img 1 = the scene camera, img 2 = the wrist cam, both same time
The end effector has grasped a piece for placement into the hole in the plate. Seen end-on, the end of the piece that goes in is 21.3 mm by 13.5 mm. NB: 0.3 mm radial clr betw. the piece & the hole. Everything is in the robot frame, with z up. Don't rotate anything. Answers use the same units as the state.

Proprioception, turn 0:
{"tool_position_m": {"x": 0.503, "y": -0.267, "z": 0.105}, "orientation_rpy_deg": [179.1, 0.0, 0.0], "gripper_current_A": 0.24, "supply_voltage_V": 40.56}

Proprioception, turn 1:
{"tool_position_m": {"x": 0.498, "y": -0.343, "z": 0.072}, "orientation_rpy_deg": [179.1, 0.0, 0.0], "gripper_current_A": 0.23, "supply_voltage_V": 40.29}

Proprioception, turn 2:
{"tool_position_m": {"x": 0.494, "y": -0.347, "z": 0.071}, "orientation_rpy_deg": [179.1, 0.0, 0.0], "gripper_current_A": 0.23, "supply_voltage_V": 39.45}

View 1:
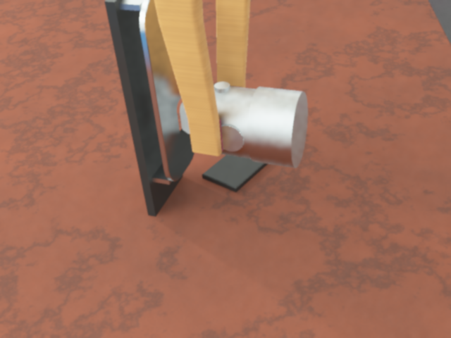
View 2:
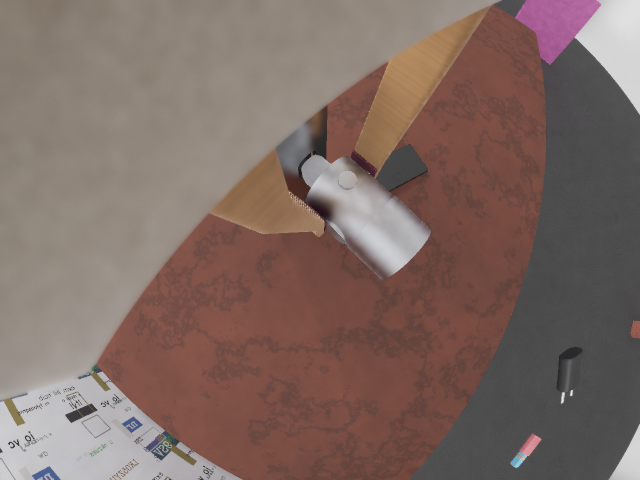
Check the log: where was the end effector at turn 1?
{"x": 0.498, "y": -0.343, "z": 0.072}

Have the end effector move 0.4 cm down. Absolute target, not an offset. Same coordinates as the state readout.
{"x": 0.494, "y": -0.347, "z": 0.067}
